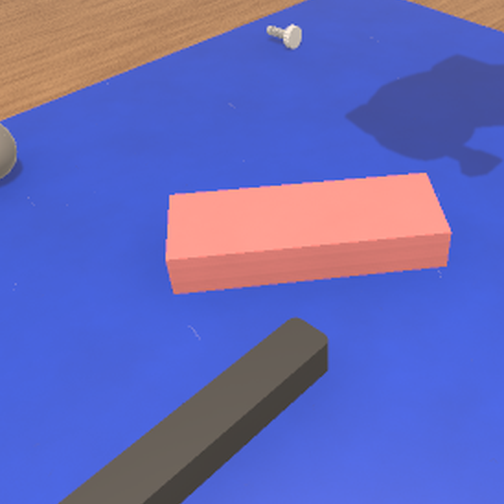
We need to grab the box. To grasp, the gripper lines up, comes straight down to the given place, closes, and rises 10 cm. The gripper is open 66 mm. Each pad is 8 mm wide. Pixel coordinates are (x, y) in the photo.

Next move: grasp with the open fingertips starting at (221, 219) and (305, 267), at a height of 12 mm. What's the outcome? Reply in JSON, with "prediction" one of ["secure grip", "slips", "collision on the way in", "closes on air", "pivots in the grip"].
{"prediction": "collision on the way in"}
